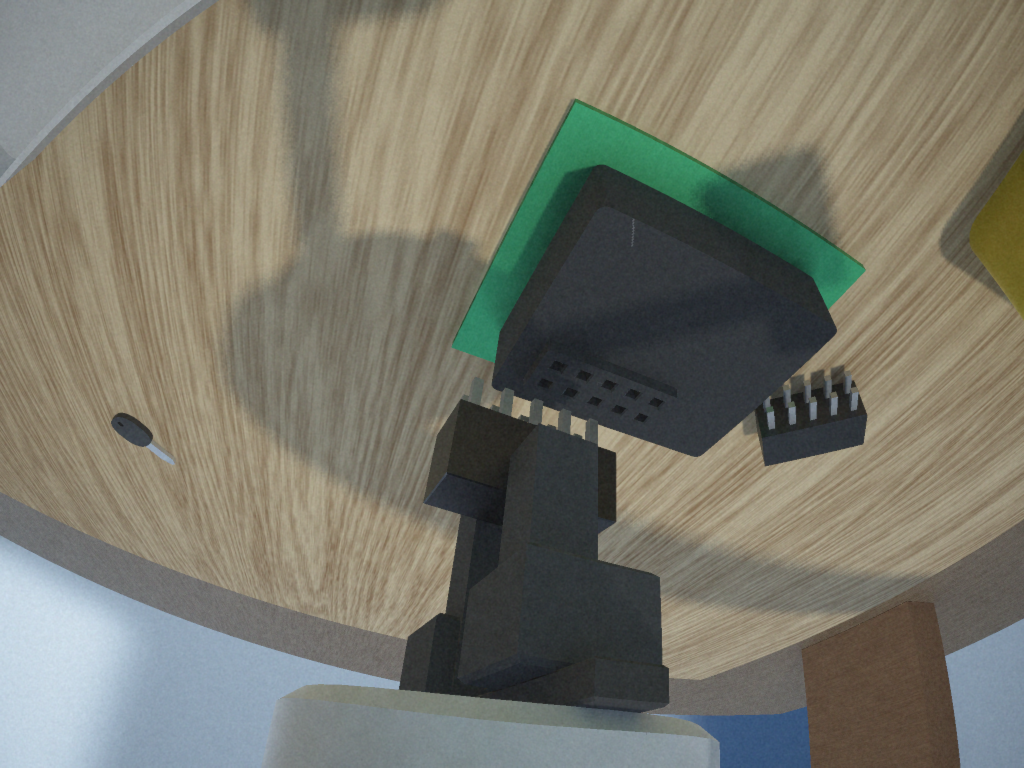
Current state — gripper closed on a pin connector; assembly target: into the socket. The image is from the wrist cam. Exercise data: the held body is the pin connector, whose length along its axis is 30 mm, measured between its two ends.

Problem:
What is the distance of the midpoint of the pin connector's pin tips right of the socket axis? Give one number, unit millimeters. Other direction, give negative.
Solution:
-19.2
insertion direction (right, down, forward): [0.09, -0.74, 0.67]
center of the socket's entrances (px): (601, 394)
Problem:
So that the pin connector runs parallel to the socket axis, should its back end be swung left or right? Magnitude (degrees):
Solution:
0.5 deg right
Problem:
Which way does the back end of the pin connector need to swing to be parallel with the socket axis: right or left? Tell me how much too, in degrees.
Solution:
0.5 deg right
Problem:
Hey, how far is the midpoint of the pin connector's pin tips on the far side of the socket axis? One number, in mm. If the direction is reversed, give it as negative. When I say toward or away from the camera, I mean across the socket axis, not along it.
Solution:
-9.6
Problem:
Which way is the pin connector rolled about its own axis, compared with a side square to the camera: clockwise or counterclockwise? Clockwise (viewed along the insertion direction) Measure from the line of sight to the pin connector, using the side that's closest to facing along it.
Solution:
clockwise
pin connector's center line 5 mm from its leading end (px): (528, 426)
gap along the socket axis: 14.5 mm
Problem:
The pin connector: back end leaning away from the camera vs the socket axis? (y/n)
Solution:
yes
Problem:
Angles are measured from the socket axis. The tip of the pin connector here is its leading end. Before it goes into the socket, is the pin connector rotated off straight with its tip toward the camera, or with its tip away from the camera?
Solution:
It's rotated with its tip toward the camera.
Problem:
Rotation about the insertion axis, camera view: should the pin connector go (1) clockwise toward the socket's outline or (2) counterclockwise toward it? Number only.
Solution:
2
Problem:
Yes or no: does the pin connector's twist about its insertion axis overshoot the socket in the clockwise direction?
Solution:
Yes
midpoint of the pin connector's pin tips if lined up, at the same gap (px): (602, 435)
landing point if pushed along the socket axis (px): (533, 369)
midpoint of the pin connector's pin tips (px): (529, 410)
